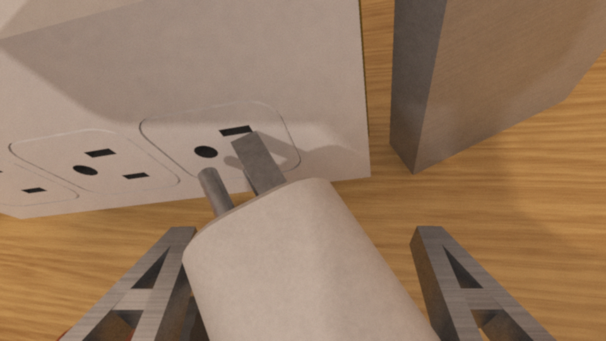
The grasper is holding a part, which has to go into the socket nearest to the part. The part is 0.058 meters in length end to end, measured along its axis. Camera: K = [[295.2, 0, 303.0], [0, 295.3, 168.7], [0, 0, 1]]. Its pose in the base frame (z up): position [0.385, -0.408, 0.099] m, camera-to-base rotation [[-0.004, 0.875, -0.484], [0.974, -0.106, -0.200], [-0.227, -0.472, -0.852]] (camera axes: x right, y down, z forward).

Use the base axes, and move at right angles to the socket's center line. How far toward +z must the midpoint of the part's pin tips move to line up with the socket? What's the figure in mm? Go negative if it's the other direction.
-0.3
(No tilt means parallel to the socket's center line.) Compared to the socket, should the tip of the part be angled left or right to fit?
Right.
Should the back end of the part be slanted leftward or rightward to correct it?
It should be slanted leftward.
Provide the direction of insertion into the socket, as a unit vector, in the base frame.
[-1.00, -0.02, 0.00]
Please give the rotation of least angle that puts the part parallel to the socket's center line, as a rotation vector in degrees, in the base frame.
[0, -5, -28]
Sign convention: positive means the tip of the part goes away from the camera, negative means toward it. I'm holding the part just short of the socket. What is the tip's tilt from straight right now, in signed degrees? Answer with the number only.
10
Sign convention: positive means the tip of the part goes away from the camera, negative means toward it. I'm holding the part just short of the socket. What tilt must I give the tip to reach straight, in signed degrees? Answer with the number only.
-10
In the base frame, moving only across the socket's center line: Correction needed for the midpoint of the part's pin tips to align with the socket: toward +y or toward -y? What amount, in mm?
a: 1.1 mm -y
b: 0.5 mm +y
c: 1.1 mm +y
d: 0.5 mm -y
a
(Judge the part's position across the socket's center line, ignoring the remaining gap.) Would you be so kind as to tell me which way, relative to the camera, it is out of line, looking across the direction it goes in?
Toward the camera
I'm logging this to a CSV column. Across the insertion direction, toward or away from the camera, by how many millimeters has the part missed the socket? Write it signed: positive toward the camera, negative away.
0.8
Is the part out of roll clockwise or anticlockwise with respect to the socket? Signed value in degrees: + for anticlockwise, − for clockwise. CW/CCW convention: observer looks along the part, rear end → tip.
-12
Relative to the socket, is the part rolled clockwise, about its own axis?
yes
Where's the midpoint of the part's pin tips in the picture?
(229, 161)
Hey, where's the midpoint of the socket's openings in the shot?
(227, 148)
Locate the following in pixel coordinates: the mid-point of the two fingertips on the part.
(305, 235)
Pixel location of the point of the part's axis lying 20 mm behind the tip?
(265, 230)
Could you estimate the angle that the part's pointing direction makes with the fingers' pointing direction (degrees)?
33
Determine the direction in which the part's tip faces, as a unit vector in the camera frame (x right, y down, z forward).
[-0.50, -0.74, 0.45]
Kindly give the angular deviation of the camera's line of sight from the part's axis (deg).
55
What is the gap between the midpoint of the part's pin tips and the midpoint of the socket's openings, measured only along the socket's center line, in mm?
4.0
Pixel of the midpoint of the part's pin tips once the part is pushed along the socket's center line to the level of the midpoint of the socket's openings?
(231, 147)
